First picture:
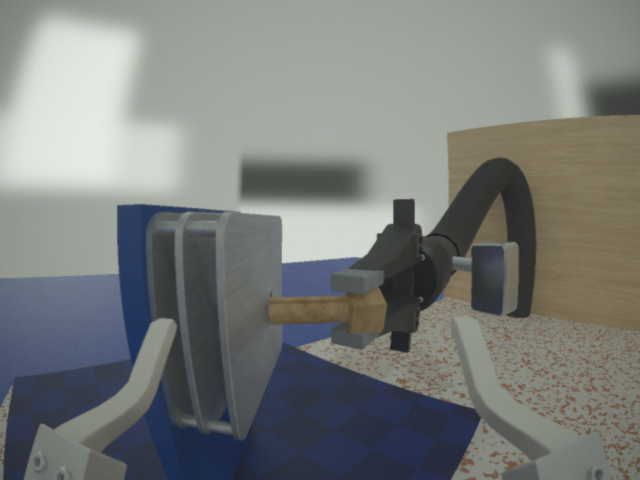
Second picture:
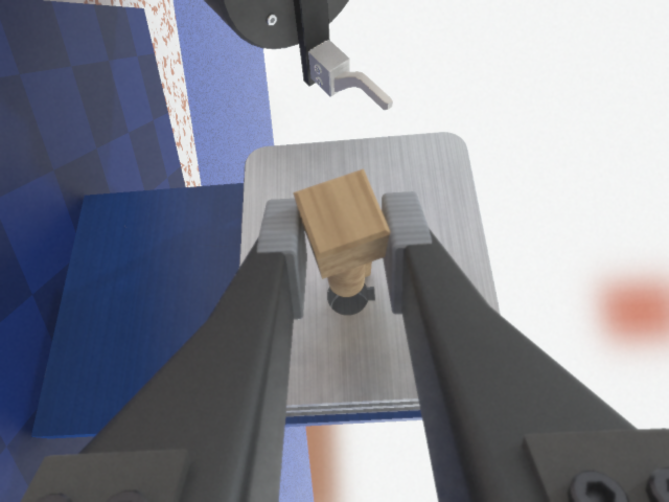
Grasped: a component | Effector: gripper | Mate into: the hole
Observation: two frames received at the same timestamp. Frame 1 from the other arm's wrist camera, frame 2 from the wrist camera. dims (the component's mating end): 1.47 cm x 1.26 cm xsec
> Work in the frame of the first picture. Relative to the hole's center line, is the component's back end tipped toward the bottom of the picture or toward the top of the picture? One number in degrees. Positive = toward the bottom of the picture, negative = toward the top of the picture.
-4
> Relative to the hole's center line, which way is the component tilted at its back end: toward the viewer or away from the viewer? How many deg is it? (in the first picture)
Away, 5°
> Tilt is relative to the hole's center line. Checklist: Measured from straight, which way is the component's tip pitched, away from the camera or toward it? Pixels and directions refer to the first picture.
The tip is pitched 5° toward the camera.
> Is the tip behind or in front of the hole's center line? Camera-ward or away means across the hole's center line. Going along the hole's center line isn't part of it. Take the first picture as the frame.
In front
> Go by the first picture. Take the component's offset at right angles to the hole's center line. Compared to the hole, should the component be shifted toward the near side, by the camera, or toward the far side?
Toward the far side, 5.2 mm.
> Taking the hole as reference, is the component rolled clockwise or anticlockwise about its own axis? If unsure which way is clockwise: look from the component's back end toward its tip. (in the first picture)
Anticlockwise
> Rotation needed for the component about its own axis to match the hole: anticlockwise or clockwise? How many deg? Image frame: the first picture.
Clockwise, 17°
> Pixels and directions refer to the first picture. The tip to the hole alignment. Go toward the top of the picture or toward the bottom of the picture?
Up
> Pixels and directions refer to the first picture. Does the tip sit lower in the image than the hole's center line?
Yes
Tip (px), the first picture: (270, 312)
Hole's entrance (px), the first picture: (271, 308)
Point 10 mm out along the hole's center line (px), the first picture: (289, 309)
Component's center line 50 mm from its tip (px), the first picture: (366, 309)
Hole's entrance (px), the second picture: (347, 295)
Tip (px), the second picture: (346, 279)
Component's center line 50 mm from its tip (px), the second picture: (342, 224)
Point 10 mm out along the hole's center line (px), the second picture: (346, 284)
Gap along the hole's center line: 0.9 mm
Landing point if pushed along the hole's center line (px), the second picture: (346, 280)
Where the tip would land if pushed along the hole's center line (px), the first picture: (268, 312)
